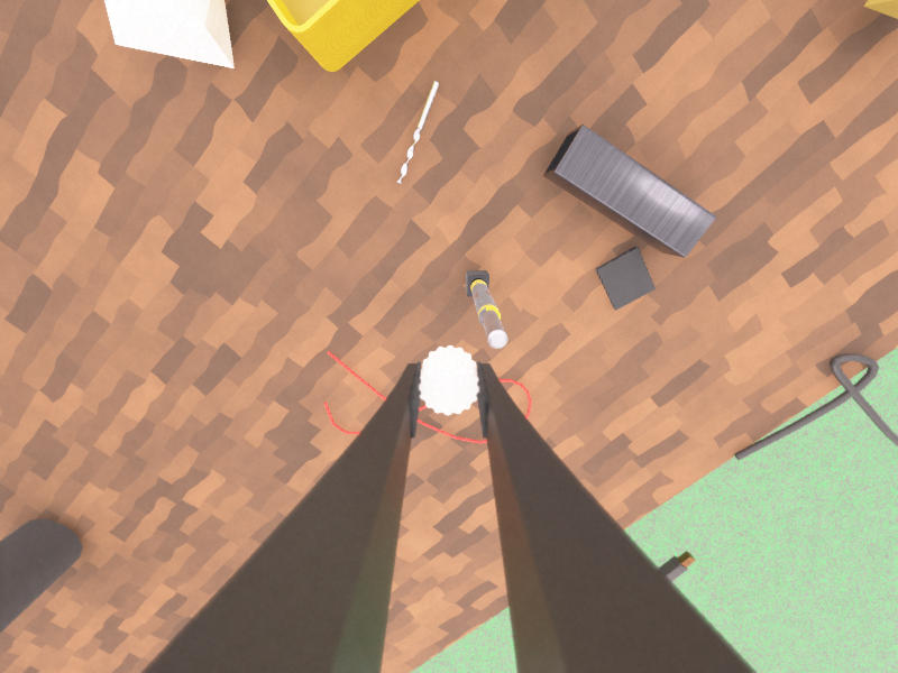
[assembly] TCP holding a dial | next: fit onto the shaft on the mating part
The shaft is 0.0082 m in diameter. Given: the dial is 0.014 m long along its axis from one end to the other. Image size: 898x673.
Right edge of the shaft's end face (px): (505, 339)
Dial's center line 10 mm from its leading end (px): (449, 382)
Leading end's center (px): (449, 371)

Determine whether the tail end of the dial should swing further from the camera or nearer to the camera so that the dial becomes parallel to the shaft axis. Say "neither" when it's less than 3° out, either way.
neither

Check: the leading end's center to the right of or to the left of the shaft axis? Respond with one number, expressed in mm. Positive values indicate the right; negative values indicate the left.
-21

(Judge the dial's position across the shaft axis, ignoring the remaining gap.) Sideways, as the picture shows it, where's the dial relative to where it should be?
Too far left
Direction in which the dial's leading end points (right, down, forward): [0.01, -0.32, 0.95]

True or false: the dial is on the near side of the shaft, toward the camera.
False

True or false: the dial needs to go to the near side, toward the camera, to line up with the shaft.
True
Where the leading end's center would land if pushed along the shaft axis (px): (449, 359)
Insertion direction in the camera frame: [0.00, -0.33, 0.94]
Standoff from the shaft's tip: 11 mm
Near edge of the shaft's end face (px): (497, 333)
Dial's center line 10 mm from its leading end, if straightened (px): (449, 383)
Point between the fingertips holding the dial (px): (448, 377)
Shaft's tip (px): (498, 340)
